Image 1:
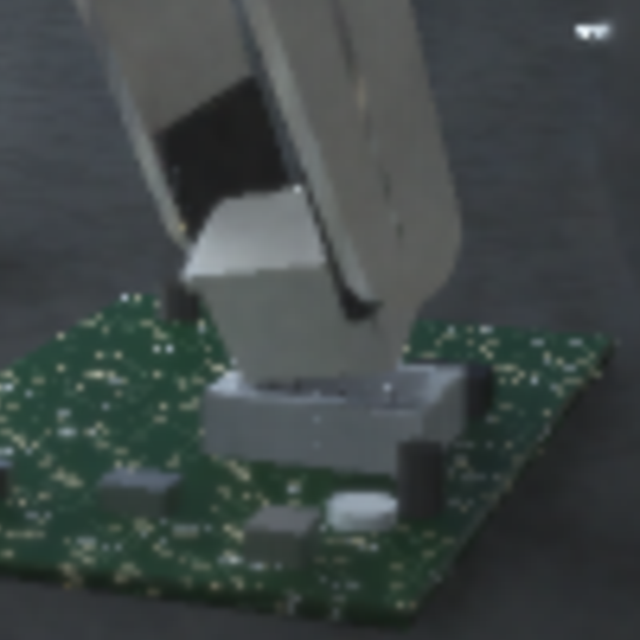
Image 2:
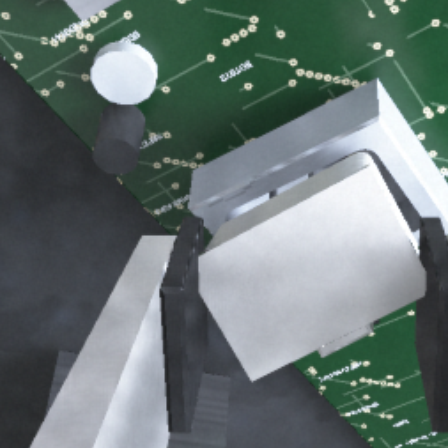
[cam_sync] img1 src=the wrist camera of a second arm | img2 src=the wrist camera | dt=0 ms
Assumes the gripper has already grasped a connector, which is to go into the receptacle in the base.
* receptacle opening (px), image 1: [336, 379]
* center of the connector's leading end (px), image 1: [330, 339]
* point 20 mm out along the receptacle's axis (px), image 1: [337, 219]
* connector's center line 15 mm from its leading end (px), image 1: [291, 244]
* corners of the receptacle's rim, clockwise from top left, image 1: [232, 386], [271, 356], [437, 371], [405, 404]
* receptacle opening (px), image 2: [324, 221]
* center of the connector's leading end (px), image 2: [317, 240]
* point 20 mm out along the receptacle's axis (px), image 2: [325, 338]
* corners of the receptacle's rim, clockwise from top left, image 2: [219, 216], [370, 144], [428, 226], [284, 288]
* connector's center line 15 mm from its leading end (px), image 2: [310, 271]
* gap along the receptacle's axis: 5.5 mm
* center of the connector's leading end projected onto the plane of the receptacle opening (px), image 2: [317, 210]
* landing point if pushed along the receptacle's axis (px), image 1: [330, 383]
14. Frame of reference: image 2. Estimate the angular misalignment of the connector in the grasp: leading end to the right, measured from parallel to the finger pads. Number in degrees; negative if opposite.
3.4
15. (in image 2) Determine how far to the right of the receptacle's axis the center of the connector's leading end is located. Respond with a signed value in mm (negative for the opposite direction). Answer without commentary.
-0.9
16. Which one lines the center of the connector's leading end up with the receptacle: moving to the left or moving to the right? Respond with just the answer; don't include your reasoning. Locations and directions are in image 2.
right
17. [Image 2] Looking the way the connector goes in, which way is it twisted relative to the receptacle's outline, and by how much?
Clockwise, 1.7°
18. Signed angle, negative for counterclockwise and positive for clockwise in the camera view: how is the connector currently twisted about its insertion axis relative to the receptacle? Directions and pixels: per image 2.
1.7°
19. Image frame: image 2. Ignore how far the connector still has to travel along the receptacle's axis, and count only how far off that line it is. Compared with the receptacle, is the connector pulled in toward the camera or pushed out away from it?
Pulled in
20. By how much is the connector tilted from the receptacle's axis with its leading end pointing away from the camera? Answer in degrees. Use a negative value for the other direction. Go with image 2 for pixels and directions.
29.4
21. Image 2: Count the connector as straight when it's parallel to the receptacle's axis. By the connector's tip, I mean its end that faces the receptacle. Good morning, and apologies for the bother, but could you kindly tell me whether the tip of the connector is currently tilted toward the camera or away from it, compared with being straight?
Away
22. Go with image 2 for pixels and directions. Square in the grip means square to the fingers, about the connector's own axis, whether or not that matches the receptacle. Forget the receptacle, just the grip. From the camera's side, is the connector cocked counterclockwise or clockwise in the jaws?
counterclockwise
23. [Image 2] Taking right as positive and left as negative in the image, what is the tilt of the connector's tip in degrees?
3.1°
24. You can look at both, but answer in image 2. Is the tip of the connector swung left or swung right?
It's swung right.
